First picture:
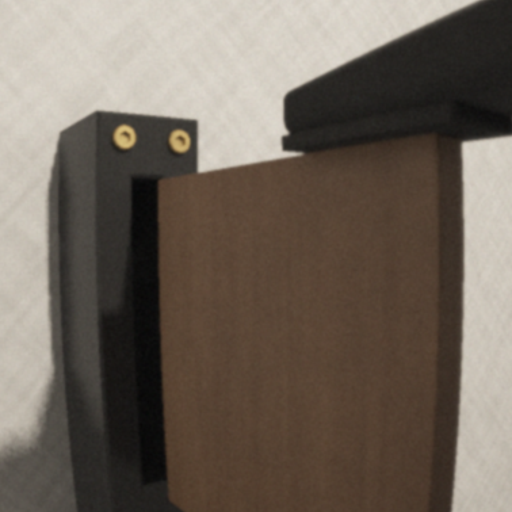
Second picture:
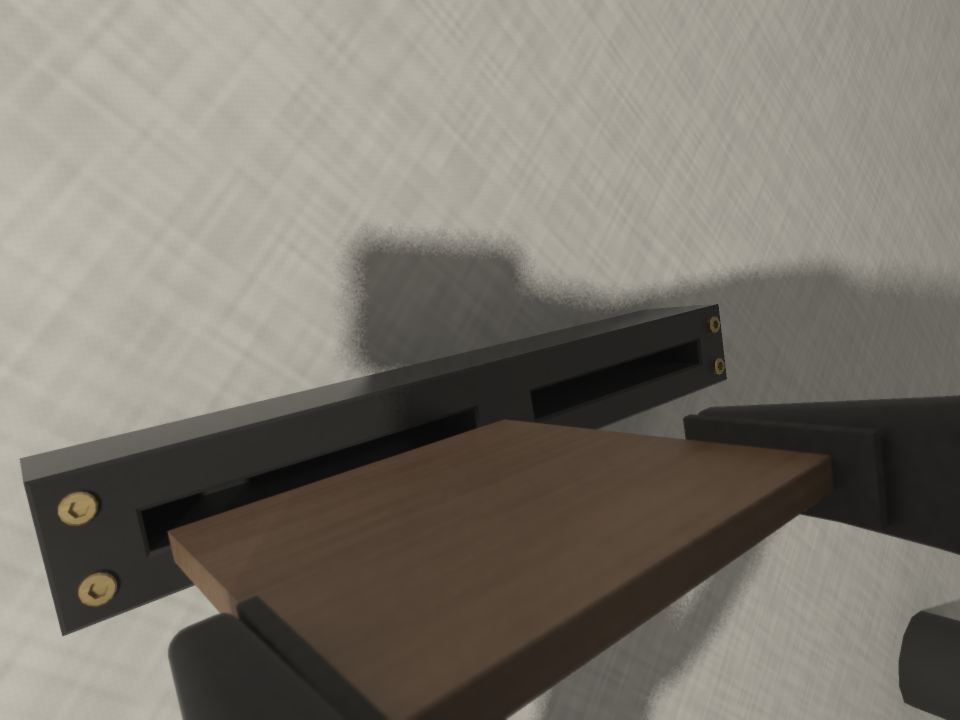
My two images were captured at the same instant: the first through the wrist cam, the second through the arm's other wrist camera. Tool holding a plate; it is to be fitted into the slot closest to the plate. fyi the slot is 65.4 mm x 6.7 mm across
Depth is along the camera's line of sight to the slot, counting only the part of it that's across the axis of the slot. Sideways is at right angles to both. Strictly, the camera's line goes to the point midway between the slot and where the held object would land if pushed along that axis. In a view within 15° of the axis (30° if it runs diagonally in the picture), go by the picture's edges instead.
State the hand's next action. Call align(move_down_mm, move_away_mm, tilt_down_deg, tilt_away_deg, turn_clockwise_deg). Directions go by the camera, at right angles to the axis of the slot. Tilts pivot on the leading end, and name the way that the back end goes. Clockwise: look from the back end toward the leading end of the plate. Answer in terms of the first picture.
align(-0.5, 0.1, 0, 0, 0)
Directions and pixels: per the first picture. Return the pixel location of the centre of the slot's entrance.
(150, 337)
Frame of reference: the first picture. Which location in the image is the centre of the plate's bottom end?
(171, 346)
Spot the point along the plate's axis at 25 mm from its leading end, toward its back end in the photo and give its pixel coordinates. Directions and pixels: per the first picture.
(245, 371)
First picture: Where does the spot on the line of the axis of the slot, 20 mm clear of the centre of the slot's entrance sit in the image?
(197, 353)
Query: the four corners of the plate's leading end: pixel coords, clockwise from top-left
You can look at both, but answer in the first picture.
(158, 180), (179, 181), (188, 494), (168, 499)
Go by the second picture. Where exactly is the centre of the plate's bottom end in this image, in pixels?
(366, 478)
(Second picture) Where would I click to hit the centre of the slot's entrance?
(339, 469)
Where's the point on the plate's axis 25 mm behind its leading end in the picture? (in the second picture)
(447, 503)
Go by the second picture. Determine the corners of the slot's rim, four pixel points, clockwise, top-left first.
(141, 511), (475, 409), (480, 439), (151, 552)
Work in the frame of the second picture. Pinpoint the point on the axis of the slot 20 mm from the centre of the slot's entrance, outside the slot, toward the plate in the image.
(391, 486)
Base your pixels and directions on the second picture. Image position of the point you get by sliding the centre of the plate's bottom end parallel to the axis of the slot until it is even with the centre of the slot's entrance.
(341, 470)
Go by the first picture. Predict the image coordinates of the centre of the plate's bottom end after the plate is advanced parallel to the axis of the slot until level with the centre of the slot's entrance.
(149, 339)
